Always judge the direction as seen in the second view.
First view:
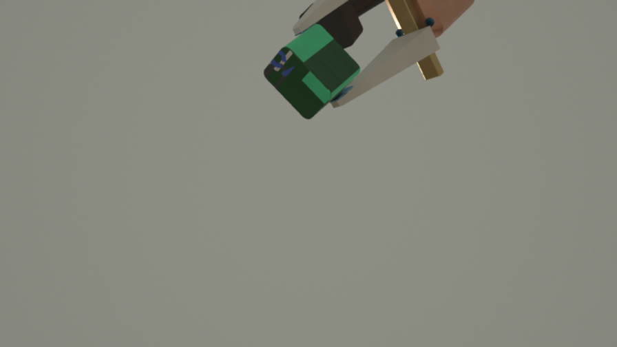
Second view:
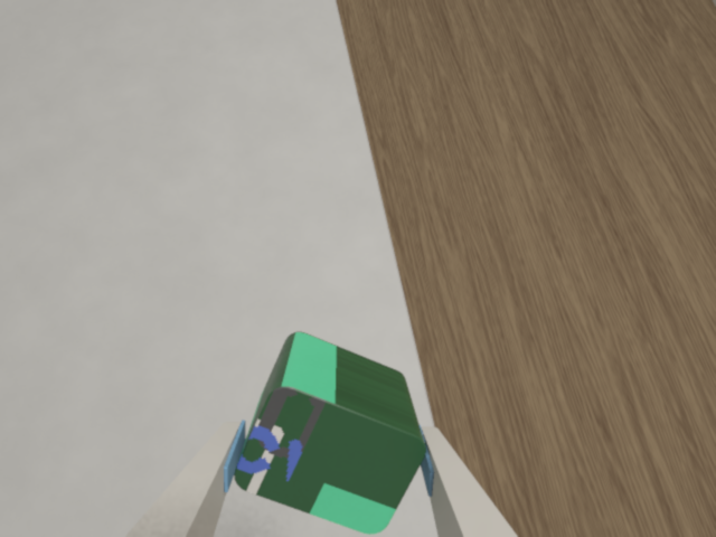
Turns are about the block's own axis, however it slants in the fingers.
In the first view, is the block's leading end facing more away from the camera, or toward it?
toward
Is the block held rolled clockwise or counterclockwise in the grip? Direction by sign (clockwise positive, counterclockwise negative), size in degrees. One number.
22
